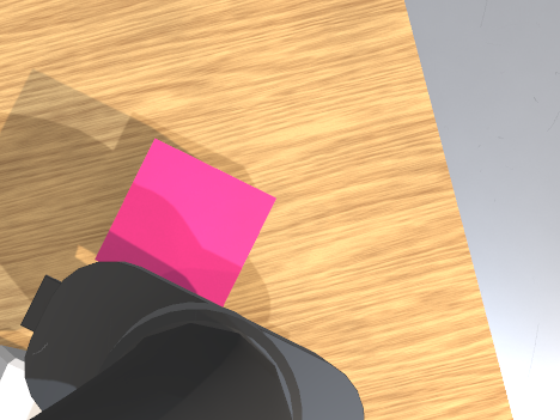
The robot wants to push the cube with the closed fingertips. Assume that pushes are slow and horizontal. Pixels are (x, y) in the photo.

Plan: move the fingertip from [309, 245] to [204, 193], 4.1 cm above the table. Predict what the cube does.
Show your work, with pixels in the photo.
In the photo, it goes mostly left.
The center of mass is at [185, 230].
The push's line passes above the center of mass.
Pushing left, above the center of mass, turns it counterclockwise.
Answer: It slides, and turns counterclockwise by about 30° (seen from above).
